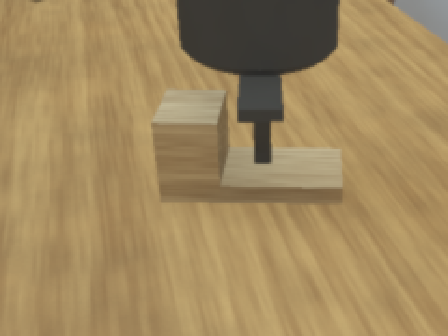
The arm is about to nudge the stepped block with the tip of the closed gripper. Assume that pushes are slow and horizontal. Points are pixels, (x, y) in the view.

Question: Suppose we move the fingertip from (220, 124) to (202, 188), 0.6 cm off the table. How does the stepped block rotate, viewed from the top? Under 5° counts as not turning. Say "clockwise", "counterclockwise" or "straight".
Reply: counterclockwise
